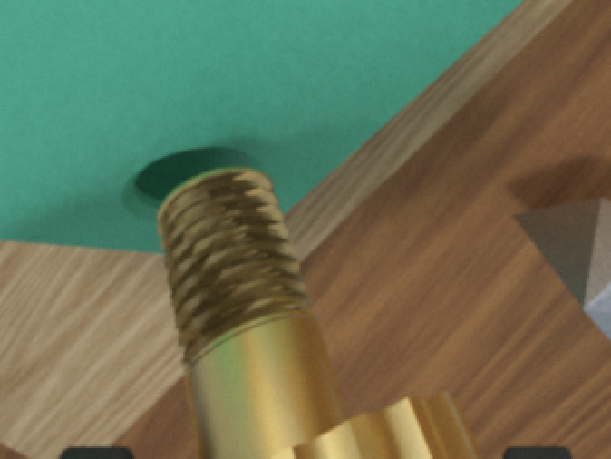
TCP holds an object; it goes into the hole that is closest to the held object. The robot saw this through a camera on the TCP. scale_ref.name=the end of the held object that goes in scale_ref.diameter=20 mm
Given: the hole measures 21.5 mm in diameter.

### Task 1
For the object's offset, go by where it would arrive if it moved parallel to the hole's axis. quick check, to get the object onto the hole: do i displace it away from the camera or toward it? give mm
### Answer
away from the camera, 7.4 mm
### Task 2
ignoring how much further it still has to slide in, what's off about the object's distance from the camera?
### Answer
it's too close
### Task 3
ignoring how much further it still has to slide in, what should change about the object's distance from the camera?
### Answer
make it farther
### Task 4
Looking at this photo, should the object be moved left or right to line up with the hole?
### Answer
It should be moved left.
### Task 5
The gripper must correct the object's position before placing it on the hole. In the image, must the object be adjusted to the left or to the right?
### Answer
To the left
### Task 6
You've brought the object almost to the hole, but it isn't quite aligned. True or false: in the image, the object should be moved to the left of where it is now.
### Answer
True
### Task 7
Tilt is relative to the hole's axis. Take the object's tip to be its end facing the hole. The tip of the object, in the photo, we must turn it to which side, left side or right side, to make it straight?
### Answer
right
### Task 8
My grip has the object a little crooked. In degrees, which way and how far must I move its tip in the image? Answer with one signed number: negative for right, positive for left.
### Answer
-6.1°
